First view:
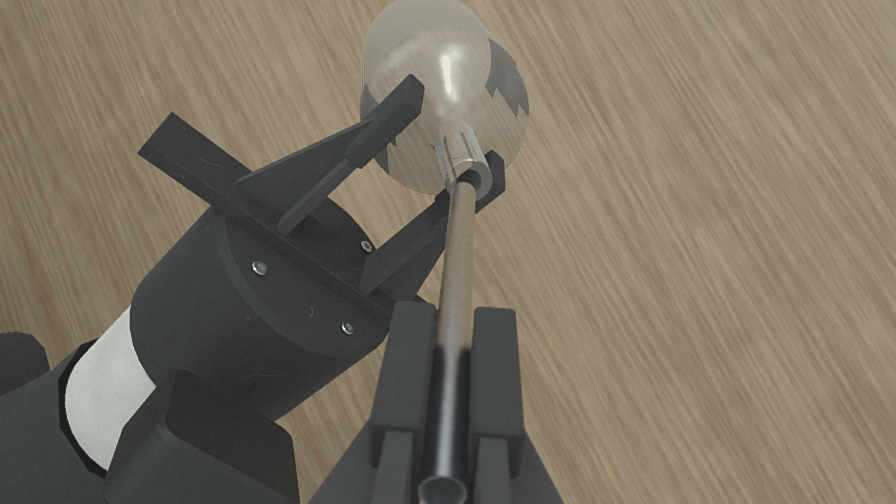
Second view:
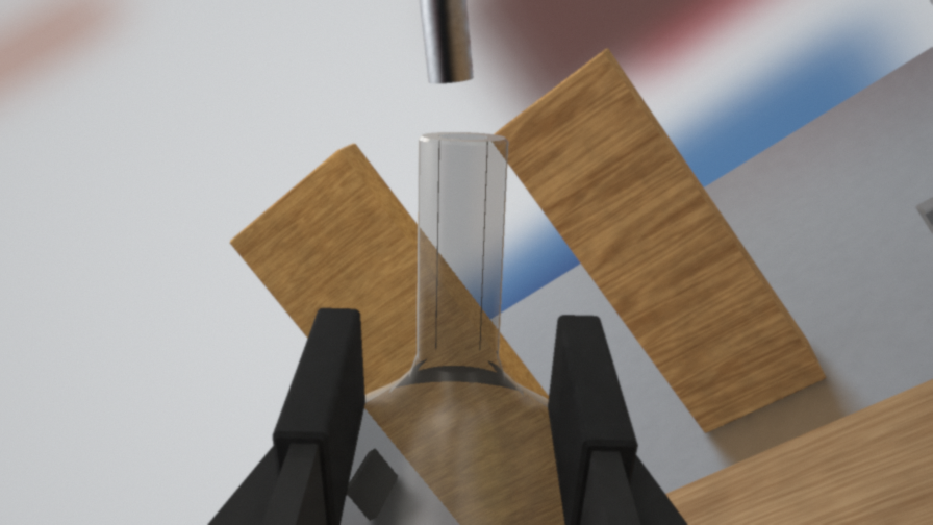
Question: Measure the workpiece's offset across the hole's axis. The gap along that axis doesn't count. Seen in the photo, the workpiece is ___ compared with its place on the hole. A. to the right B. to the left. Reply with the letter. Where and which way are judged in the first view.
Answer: B
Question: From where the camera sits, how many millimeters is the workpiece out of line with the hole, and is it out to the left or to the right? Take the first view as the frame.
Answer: 2.2 mm, to the left
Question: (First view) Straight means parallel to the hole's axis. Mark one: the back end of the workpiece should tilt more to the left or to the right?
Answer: right
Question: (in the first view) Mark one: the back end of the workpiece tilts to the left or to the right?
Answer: left
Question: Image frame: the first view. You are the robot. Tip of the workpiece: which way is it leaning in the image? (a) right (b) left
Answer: a
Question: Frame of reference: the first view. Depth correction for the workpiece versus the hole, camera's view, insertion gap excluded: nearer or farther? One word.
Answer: farther
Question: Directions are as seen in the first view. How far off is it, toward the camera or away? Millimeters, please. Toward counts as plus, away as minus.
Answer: +0.9 mm
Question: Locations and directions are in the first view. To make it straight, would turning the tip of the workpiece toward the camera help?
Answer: Yes
